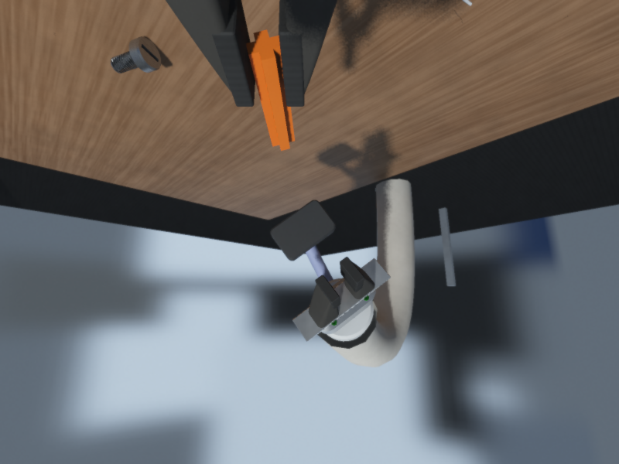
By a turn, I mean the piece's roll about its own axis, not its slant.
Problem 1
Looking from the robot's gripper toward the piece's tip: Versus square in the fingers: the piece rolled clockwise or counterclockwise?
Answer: counterclockwise
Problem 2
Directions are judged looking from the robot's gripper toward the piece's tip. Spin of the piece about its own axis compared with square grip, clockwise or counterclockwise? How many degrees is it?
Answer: counterclockwise, 16 deg
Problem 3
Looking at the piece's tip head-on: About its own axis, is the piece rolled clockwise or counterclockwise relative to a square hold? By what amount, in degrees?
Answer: clockwise, 16 deg
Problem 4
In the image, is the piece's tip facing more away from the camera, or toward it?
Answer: away
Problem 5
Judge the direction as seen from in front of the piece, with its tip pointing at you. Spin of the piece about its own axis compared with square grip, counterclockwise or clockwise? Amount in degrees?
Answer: clockwise, 16 deg
